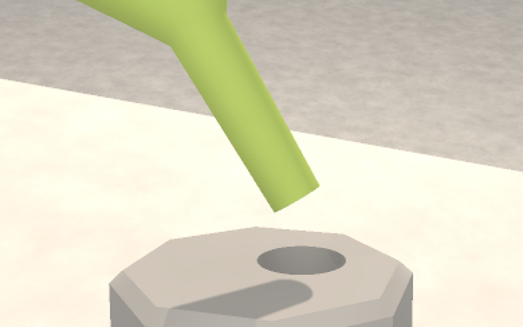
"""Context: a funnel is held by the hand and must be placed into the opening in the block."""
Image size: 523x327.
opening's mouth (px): (301, 259)
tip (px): (297, 199)
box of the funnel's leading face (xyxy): [274, 185, 319, 212]
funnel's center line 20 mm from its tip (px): (229, 83)
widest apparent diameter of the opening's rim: 89 px
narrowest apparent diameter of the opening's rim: 29 px
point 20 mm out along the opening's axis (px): (300, 133)
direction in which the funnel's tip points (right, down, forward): [0.50, 0.86, -0.08]
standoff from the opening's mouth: 10.9 mm
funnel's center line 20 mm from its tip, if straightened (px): (295, 65)
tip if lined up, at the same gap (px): (300, 191)
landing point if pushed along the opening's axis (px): (297, 270)
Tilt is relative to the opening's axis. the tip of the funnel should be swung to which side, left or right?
left
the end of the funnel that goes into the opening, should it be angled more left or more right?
left
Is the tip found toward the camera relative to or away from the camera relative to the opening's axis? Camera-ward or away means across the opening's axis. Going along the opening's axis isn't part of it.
toward
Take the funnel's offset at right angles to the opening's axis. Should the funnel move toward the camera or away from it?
away
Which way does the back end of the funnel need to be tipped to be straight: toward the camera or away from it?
The back end needs to be tipped toward the camera.
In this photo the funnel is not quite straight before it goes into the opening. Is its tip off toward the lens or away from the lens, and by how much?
Toward the lens, 10°
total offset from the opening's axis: 4.9 mm
